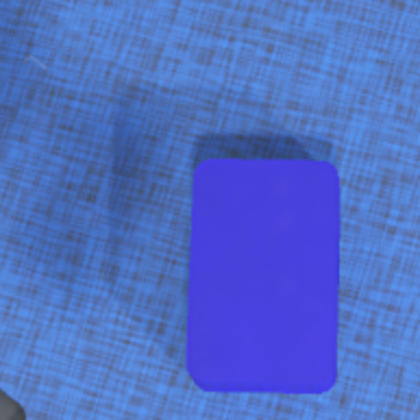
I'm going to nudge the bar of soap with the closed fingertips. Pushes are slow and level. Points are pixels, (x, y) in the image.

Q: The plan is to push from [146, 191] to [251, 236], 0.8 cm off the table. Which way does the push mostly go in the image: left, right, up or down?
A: right

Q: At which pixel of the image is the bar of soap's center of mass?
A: [265, 276]

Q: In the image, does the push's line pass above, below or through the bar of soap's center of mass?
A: Above it

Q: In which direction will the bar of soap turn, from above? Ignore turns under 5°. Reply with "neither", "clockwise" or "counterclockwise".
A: clockwise
